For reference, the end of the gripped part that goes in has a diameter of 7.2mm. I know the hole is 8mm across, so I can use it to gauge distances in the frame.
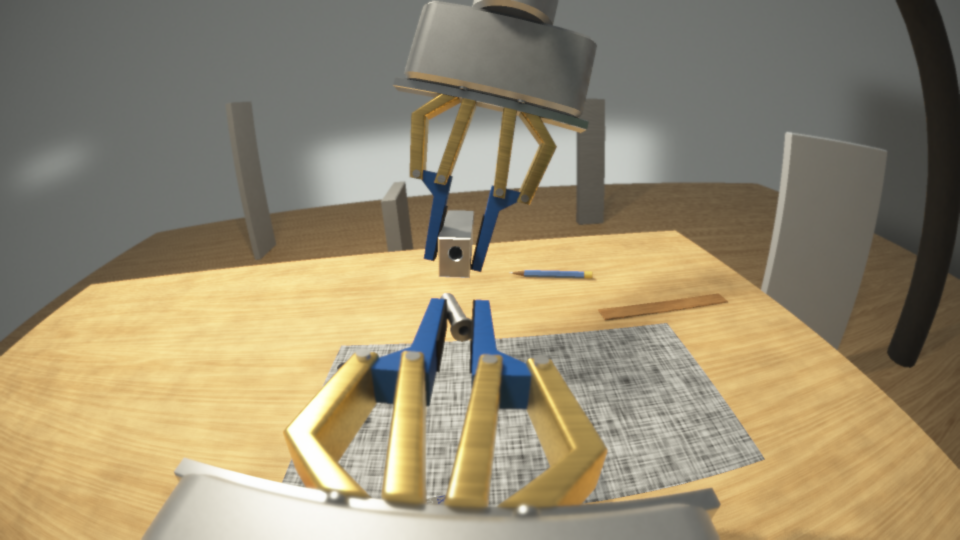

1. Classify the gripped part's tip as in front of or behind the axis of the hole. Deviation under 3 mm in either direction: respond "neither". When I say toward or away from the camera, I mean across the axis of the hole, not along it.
neither
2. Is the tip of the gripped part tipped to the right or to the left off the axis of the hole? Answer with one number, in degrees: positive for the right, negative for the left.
-17
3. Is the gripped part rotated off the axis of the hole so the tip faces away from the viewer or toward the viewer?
Away
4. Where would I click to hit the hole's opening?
[455, 253]
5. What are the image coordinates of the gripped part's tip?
[447, 300]
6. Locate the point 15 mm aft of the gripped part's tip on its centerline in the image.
[455, 315]
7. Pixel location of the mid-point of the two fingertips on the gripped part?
[459, 313]
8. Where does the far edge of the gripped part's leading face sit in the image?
[446, 307]
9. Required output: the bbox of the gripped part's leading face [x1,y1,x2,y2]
[439, 292, 455, 307]
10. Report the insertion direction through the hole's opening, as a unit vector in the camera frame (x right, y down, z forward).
[0.01, -0.37, 0.93]
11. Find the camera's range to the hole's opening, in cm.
22.7 cm
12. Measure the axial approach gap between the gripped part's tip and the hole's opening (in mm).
55.8
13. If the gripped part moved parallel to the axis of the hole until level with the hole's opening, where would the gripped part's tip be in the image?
[455, 257]
